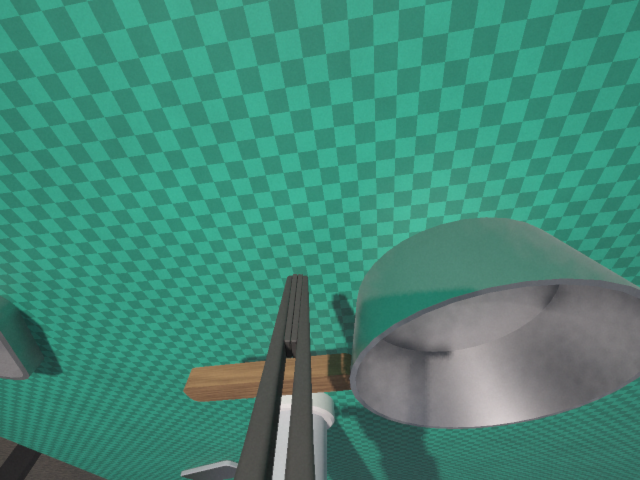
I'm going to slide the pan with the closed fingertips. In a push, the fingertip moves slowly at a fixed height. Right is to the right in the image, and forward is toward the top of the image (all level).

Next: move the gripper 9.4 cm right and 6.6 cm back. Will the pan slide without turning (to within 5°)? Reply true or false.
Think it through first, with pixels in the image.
The push goes from [298, 282] to [458, 359].
In the image, it goes mostly right.
The center of mass is at [455, 322]. Projected to the push's height, it's at [473, 363].
The push's line passes through the center of mass.
Pushing right, through the center of mass, slides it with almost no turn.
Answer: true

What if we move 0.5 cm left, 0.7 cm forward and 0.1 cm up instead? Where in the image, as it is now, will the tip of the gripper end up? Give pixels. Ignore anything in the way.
[285, 273]

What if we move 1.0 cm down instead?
[300, 267]
